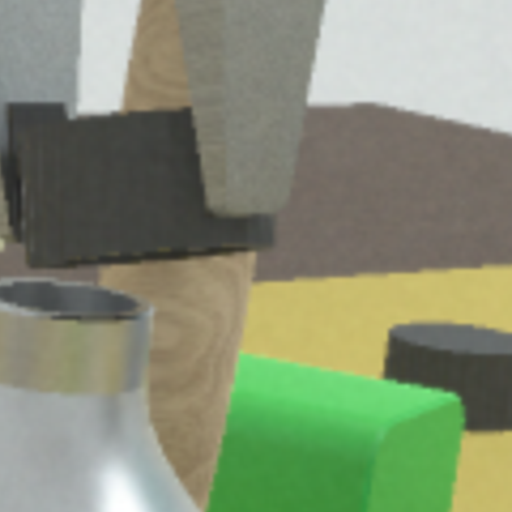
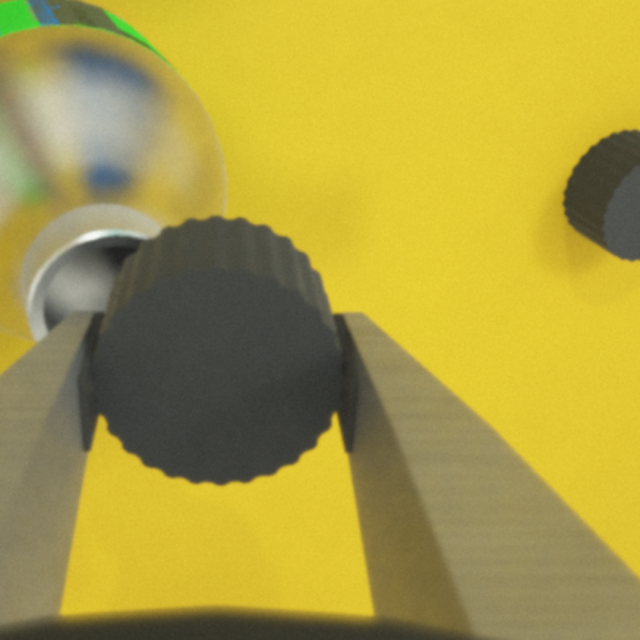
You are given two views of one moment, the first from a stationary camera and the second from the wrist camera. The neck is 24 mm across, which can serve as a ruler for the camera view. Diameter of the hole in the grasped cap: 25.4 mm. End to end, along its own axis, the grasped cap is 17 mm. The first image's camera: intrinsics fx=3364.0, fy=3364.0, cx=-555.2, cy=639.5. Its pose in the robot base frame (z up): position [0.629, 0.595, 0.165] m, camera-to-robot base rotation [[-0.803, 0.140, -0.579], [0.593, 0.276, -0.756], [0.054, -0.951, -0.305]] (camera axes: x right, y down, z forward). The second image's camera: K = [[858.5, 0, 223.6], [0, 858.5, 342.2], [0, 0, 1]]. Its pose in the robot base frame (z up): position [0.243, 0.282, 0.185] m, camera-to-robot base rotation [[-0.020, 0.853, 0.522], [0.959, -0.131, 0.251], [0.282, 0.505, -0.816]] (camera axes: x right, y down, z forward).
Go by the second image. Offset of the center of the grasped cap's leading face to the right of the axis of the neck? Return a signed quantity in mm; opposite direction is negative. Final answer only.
12.8
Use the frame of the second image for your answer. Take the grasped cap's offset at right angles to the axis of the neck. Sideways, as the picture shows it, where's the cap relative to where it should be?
Too far right
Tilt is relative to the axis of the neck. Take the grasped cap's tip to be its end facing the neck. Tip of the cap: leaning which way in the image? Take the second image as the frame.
Right
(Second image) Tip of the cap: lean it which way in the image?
Left
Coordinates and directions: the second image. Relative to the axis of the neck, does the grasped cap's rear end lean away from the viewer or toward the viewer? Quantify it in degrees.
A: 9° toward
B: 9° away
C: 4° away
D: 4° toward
A
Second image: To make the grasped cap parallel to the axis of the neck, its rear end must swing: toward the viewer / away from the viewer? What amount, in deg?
away, 9°
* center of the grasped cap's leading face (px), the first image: x=150, y=257
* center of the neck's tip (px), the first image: x=62, y=297
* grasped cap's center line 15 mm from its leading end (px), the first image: x=142, y=138
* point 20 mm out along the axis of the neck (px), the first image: x=79, y=145
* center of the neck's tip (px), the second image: x=112, y=308
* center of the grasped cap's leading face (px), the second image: x=218, y=320
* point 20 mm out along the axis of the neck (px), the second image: x=140, y=384
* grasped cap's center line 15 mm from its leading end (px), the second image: x=218, y=375
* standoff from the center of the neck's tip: 7.9 mm
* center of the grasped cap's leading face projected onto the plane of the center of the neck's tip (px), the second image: x=203, y=294
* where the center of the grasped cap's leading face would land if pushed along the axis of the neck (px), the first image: x=142, y=318
